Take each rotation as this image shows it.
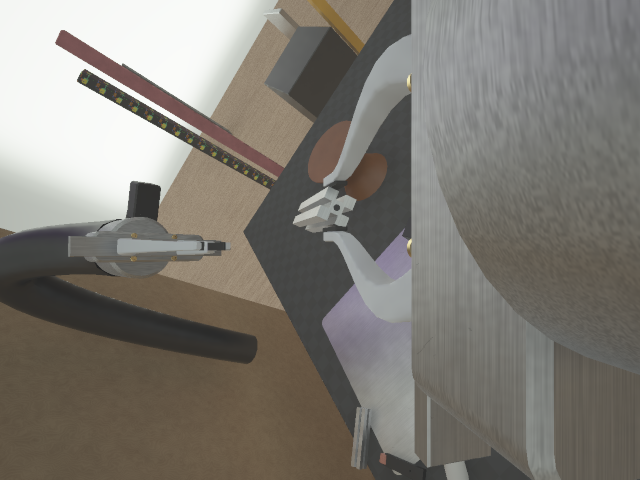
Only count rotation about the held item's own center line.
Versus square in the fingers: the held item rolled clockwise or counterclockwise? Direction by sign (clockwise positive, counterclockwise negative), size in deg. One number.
23

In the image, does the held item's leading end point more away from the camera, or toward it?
away

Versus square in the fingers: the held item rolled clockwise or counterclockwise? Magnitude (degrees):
23 degrees clockwise
